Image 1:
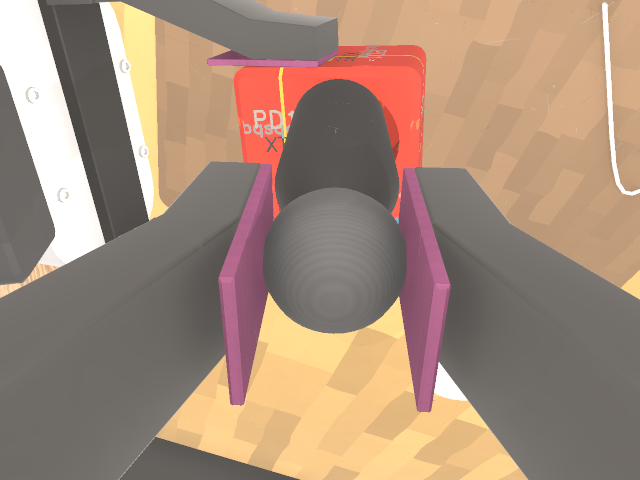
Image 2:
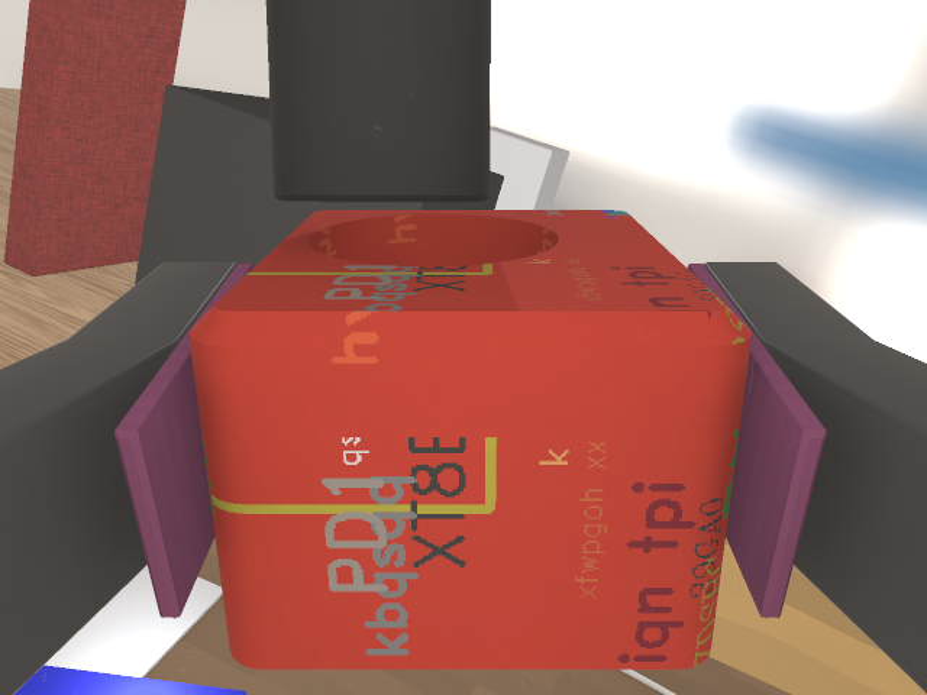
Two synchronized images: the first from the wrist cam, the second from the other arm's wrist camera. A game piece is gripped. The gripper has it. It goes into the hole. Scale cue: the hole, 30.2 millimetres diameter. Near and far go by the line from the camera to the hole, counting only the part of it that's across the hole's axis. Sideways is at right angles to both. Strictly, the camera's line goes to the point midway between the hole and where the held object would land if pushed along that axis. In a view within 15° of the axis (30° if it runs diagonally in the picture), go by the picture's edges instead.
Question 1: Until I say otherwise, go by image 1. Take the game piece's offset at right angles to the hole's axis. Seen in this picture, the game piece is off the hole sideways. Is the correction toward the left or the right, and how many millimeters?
Toward the right, 4 mm
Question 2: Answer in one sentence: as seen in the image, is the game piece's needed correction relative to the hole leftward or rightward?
Its needed correction is rightward.
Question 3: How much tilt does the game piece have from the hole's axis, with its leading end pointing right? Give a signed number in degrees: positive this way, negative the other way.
-8.7
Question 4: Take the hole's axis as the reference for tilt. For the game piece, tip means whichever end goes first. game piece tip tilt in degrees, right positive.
-8.7
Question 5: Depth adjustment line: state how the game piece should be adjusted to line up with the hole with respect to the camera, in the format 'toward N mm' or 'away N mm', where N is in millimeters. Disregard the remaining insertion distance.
away 5 mm
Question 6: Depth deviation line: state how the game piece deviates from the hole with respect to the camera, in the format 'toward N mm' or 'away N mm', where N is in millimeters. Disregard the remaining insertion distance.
toward 5 mm
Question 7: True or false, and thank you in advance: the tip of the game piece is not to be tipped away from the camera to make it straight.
True
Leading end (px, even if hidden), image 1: (338, 125)
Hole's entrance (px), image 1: (345, 141)
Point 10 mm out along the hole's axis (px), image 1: (339, 153)
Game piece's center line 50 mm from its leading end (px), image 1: (336, 204)
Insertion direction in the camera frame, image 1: [0.21, -0.47, 0.86]
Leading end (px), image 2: (383, 201)
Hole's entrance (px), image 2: (434, 236)
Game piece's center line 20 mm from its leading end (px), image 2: (380, 23)
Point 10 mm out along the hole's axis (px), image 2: (432, 152)
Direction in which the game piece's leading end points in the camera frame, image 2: [0.00, 0.99, 0.16]
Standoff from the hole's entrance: 4 mm
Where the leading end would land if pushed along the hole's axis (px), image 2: (384, 238)
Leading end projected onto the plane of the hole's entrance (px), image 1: (341, 120)
